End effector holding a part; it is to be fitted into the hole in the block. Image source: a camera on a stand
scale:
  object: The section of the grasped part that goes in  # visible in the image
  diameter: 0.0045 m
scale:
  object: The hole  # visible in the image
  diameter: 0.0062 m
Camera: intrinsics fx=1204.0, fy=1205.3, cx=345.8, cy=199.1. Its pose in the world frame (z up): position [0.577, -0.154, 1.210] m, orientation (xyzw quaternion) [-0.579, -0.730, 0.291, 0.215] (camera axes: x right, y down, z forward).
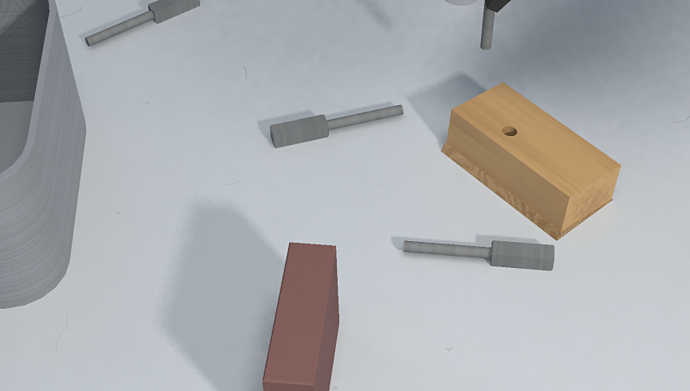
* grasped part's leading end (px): (485,46)
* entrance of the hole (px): (509,131)
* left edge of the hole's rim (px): (502,129)
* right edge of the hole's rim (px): (517,132)
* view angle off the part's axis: 52°
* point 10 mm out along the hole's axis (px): (513,112)
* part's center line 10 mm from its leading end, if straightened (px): (489,26)
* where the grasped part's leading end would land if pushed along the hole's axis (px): (477,95)
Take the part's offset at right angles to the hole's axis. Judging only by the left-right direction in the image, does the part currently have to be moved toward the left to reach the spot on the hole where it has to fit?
No
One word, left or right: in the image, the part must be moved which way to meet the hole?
right
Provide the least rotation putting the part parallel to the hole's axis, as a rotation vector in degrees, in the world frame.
[-3, -3, 0]
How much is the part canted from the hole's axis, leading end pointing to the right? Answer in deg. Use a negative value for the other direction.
3
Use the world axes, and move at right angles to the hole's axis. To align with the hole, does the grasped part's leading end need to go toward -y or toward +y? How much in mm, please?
+y, 17 mm
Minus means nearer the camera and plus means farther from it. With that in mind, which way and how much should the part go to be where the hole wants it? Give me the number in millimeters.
-20 mm
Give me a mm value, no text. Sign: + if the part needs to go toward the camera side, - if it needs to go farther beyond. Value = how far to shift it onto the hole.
20
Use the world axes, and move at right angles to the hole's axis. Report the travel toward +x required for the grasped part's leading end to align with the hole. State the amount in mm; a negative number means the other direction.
19
